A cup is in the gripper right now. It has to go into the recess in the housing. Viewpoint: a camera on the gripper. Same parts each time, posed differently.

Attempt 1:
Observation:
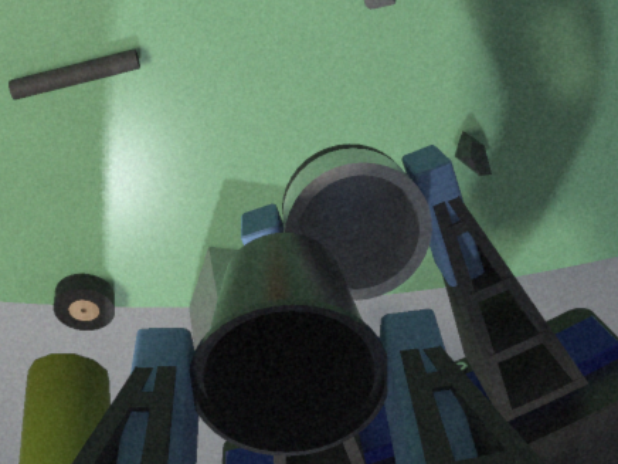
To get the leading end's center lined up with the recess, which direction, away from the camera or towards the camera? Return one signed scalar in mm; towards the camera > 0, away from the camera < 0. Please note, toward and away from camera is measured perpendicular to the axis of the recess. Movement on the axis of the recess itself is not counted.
4
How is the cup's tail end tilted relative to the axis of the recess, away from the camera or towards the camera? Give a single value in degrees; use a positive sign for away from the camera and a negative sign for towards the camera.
6
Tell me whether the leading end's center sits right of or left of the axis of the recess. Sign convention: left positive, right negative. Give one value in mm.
20
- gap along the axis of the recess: 11 mm

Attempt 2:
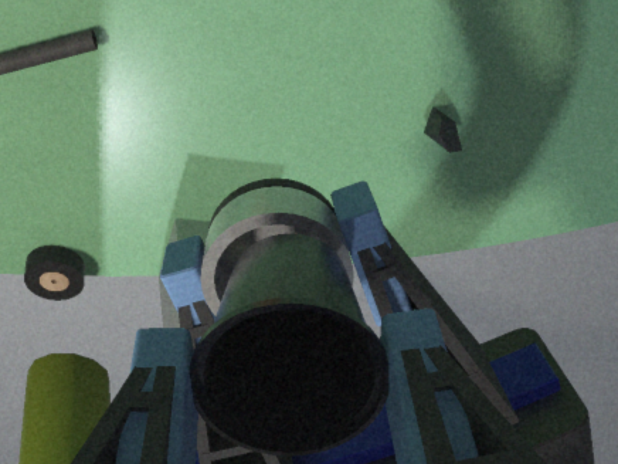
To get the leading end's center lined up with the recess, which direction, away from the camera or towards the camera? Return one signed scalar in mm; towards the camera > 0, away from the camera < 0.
-2
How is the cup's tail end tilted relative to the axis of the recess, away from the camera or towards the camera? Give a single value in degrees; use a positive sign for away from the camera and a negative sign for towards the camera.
-1
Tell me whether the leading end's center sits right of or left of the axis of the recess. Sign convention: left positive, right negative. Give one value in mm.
-3
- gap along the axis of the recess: 5 mm

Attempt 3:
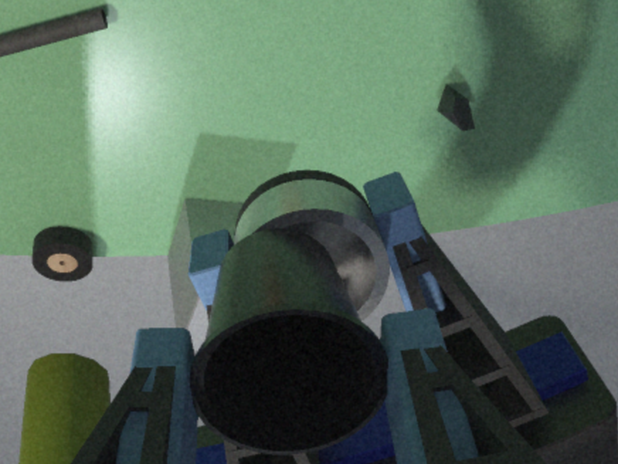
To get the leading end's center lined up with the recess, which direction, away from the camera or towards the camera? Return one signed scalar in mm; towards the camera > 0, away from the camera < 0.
-1
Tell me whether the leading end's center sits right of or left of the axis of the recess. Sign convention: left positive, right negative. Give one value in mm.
8
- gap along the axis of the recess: 1 mm

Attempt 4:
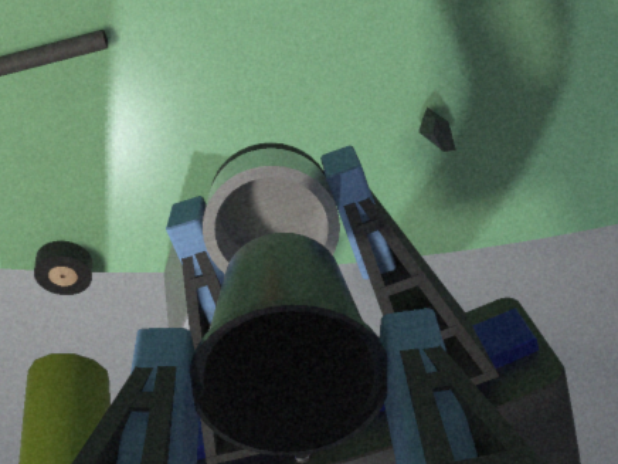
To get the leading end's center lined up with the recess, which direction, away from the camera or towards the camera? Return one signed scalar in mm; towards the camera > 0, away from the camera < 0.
3
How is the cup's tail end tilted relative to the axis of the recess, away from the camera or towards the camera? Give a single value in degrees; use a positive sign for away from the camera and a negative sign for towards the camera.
2
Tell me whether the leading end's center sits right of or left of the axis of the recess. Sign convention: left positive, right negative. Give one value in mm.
-2
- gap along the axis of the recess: 26 mm

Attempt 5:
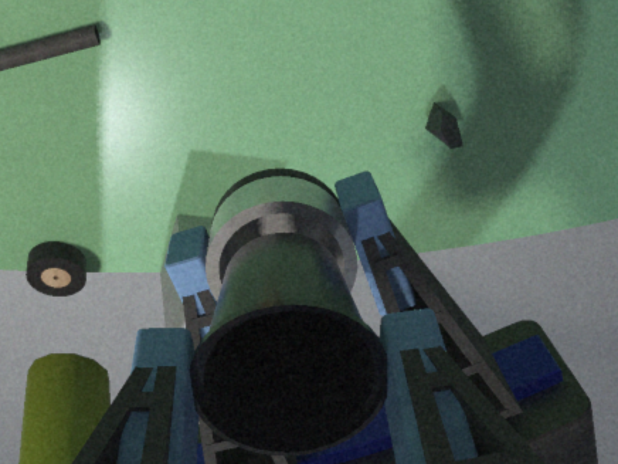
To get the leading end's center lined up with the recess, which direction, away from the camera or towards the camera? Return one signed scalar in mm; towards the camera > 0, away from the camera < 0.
0
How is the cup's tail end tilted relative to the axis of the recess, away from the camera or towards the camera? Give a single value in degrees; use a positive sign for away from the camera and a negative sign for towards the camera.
0
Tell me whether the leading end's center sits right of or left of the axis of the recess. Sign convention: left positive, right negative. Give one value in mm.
0
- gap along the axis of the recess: 7 mm
